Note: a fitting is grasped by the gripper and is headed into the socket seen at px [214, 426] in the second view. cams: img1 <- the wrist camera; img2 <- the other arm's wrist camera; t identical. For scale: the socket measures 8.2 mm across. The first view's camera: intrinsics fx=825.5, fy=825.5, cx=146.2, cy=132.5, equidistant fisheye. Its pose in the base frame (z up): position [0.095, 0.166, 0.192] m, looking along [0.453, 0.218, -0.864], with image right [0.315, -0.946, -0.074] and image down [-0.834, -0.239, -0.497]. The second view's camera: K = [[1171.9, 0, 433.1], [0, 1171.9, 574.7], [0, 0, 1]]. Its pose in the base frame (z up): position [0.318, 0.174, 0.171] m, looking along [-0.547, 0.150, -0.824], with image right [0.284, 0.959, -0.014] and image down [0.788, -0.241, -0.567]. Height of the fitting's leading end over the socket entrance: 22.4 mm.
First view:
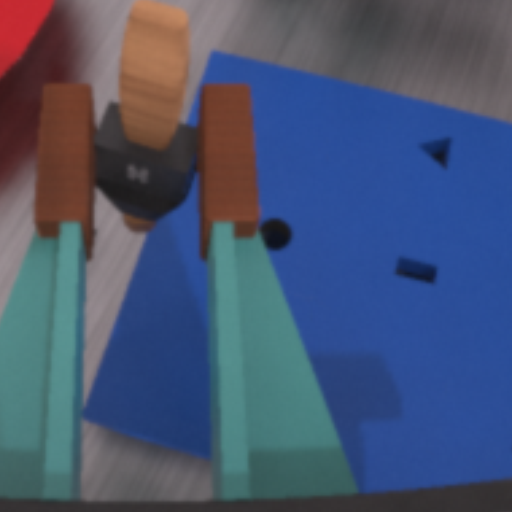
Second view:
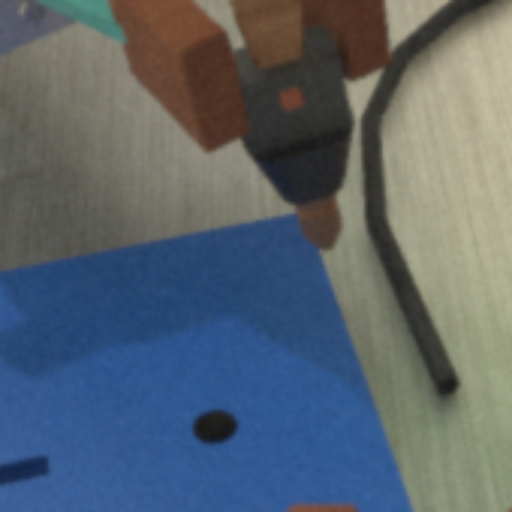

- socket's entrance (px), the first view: (274, 234)
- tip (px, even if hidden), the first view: (139, 224)
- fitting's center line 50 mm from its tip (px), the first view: (151, 94)
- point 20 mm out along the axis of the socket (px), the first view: (280, 197)
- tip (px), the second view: (326, 244)
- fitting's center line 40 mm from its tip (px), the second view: (274, 38)
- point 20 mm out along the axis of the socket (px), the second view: (194, 345)
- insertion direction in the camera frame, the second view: [0.01, 0.57, 0.82]
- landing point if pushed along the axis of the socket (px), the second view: (336, 338)
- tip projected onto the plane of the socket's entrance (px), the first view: (147, 263)

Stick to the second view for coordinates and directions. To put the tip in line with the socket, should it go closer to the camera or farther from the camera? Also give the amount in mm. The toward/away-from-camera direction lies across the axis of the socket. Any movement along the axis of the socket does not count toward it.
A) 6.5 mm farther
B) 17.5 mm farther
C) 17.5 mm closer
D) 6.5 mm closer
C

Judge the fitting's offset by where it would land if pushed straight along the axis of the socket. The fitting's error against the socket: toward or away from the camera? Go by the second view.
Away

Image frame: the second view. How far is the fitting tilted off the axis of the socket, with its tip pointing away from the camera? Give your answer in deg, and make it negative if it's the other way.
3

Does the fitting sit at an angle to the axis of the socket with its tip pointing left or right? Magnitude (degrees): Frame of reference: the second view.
right, 6°

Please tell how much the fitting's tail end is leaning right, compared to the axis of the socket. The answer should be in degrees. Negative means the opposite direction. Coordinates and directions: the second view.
-6
